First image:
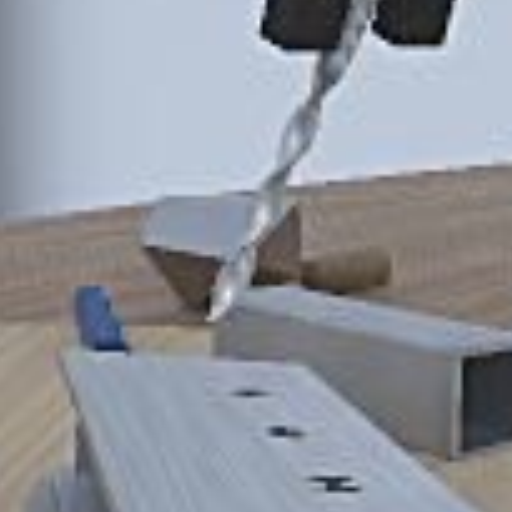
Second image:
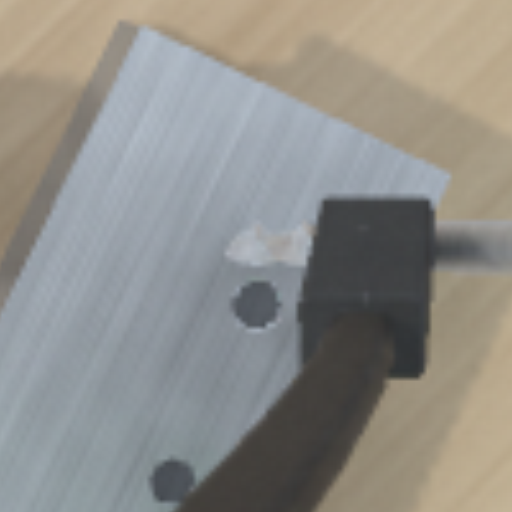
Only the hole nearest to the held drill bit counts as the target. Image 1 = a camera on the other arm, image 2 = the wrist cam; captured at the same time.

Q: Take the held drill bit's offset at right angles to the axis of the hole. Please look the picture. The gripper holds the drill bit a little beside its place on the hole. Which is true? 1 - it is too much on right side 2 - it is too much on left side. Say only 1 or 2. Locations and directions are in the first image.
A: 2
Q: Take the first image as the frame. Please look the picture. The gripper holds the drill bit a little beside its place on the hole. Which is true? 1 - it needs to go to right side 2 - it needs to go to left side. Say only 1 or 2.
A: 1
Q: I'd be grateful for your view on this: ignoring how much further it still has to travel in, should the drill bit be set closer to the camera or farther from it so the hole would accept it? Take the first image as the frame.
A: closer
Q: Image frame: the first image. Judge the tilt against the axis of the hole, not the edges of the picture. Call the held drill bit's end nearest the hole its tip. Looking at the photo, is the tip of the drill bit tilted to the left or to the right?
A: To the left.
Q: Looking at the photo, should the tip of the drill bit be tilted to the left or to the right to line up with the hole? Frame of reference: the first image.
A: To the right.
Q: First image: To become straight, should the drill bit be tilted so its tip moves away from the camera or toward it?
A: It should be tilted so its tip moves away from the camera.
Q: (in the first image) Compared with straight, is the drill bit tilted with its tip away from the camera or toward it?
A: It's tilted with its tip toward the camera.
